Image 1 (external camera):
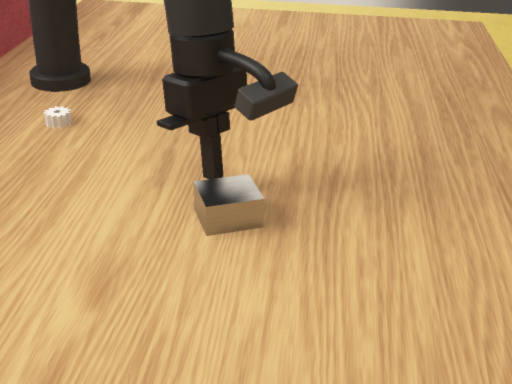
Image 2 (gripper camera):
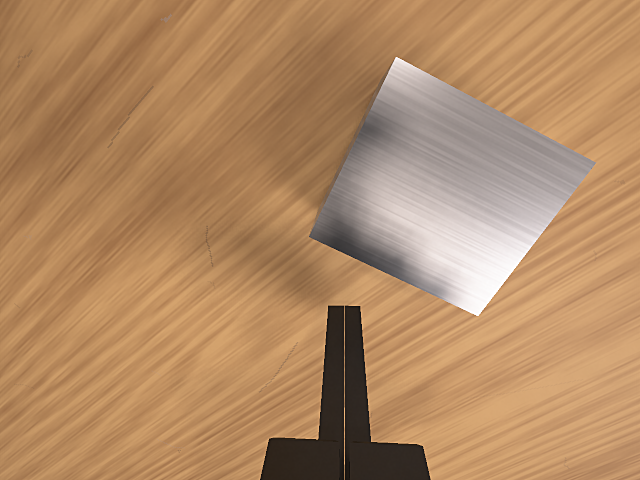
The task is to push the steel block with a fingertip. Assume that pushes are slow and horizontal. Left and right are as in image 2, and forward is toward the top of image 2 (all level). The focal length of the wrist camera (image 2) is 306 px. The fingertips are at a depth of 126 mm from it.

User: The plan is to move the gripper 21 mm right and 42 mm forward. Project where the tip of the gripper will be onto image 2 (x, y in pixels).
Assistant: (404, 228)

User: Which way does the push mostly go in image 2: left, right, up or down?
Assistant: up

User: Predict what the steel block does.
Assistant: It slides along with almost no turn.

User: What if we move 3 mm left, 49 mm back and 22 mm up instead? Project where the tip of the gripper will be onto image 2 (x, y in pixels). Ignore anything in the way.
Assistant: (332, 462)

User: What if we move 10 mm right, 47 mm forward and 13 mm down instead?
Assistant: (371, 207)

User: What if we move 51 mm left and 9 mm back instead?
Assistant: (224, 337)

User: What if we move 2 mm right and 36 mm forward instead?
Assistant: (353, 243)

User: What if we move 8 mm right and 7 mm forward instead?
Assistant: (364, 312)

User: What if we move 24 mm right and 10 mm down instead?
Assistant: (399, 314)
